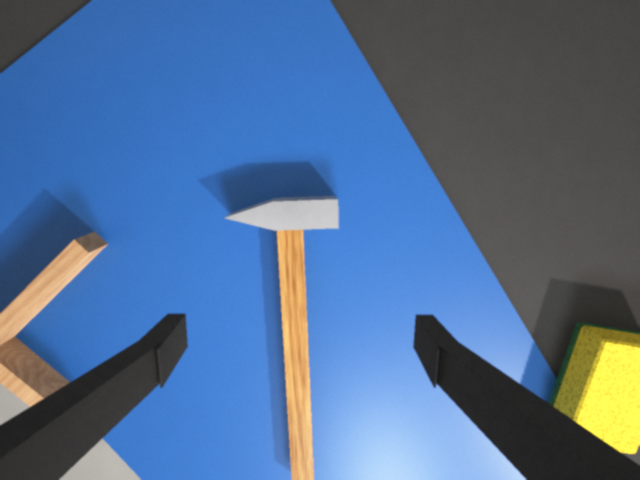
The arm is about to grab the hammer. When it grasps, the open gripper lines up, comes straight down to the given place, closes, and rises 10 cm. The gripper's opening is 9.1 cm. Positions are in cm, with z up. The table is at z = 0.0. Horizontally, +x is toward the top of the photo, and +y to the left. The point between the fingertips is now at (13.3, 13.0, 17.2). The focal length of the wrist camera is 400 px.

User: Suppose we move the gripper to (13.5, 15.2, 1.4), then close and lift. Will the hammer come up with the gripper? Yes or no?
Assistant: Yes

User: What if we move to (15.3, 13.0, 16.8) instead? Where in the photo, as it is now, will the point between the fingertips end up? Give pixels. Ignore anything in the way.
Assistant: (301, 277)

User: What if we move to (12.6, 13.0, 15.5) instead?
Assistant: (302, 325)
